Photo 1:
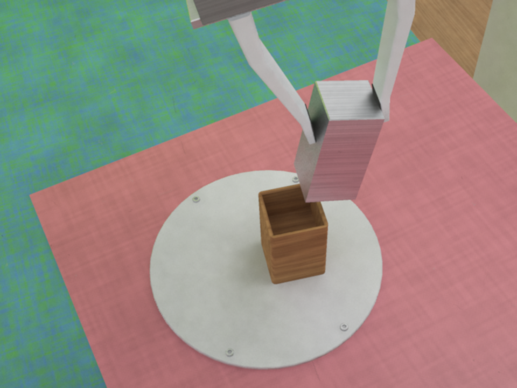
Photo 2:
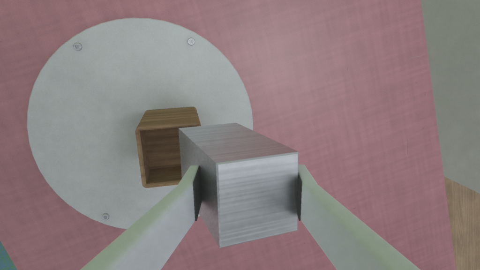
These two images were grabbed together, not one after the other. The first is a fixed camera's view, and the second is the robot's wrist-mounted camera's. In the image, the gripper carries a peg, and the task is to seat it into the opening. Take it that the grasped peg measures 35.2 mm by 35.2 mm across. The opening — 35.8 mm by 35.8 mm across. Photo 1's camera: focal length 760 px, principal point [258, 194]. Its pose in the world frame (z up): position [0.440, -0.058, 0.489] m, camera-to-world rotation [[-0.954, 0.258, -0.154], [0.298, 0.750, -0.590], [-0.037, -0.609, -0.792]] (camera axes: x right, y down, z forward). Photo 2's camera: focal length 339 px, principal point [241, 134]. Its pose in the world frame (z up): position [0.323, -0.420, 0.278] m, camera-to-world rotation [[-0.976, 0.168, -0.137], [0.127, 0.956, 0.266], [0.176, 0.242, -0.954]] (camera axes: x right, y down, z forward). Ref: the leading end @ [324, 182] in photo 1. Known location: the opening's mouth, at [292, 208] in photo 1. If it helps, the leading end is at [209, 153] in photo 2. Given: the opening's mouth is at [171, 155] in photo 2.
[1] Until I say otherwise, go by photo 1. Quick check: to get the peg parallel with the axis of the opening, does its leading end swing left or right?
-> right

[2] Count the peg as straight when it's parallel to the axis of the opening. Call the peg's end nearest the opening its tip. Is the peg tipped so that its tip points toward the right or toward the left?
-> Its tip points toward the left.

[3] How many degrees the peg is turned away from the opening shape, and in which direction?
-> 1.7° clockwise

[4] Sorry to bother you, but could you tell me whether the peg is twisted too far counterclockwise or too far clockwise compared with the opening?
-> Clockwise

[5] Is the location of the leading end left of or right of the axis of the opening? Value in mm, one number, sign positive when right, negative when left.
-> 21

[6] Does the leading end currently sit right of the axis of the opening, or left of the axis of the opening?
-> right

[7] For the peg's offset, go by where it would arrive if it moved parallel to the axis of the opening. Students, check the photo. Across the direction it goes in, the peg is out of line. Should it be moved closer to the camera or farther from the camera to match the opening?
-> Closer

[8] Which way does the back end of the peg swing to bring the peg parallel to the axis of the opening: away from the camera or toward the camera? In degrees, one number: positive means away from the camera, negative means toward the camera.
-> -4.8

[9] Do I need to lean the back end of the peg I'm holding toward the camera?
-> Yes.
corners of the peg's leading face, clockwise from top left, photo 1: [294, 165], [341, 163], [354, 199], [306, 202]
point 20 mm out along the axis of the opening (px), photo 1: [292, 191]
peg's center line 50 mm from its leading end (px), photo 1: [340, 129]
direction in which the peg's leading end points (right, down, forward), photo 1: [-0.14, 0.66, 0.74]
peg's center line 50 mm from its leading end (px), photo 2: [238, 179]
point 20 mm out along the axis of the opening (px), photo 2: [170, 165]
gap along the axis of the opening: 17 mm
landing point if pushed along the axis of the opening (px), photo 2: [206, 145]
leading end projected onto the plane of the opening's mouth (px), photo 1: [323, 197]
